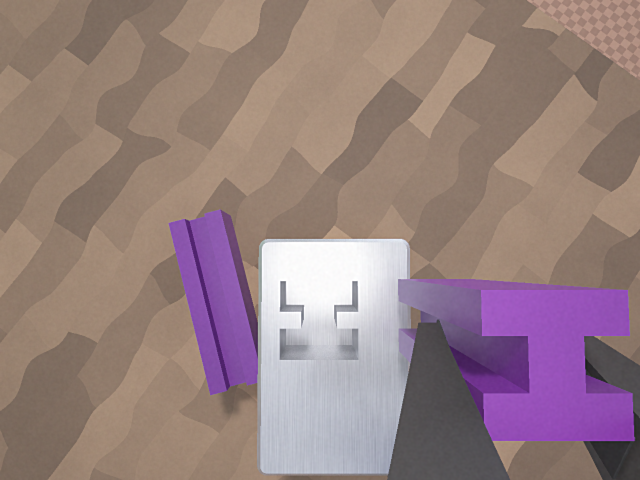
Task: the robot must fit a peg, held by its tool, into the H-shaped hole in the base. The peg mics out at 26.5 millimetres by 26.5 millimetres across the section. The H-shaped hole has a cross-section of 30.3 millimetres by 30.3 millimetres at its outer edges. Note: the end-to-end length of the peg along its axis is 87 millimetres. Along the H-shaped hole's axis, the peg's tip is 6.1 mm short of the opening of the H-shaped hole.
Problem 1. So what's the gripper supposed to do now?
Move the peg 42.8 mm to the left and 2.7 mm toward the bottom of the picture. Then slide it straight in.
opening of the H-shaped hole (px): x=319, y=320
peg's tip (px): x=434, y=314
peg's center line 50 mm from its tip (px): x=482, y=334
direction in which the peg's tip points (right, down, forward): [0.00, 0.06, 1.00]
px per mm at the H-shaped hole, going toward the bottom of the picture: 2.6
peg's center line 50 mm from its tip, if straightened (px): x=482, y=334
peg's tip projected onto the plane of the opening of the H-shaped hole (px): x=430, y=313
